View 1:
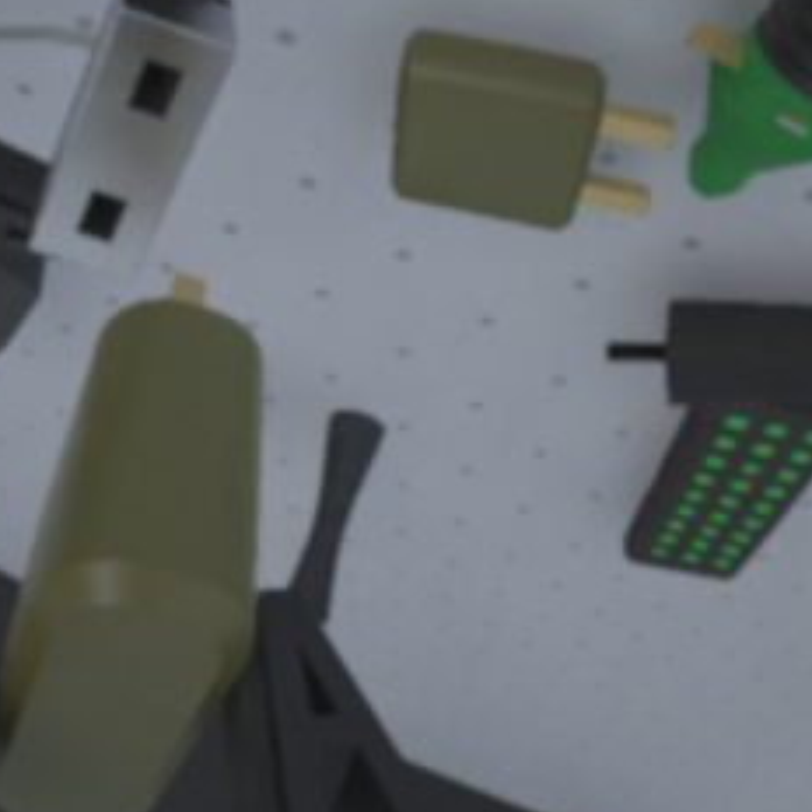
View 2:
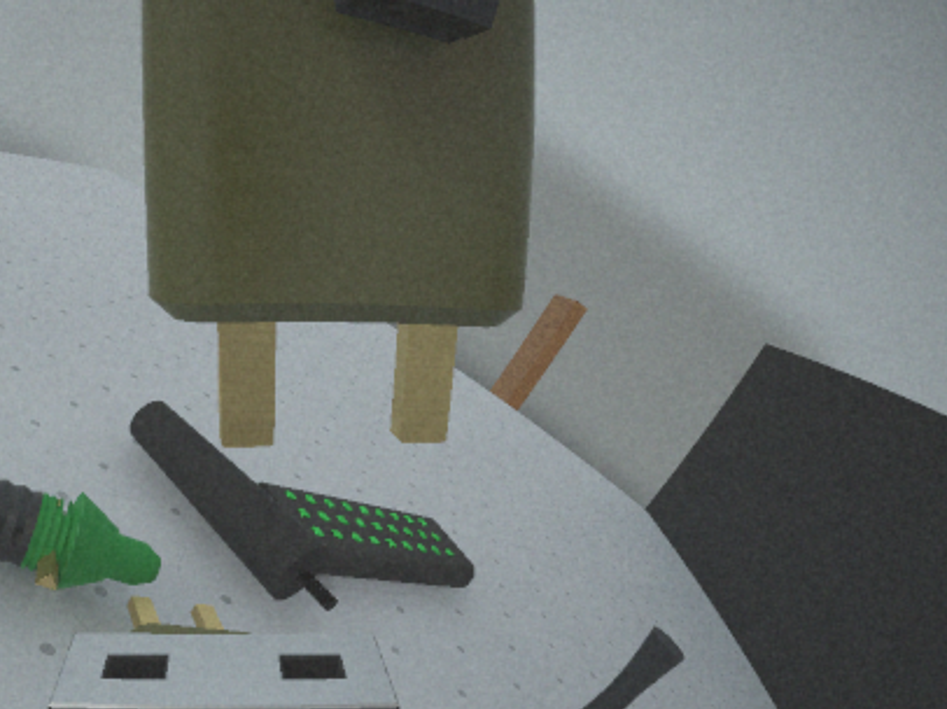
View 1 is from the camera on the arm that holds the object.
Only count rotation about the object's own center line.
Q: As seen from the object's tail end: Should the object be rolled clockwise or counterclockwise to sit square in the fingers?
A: counterclockwise

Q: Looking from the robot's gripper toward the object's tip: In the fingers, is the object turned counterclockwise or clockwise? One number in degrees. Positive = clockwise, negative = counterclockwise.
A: +15

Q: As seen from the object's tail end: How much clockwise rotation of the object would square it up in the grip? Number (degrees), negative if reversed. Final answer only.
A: -15
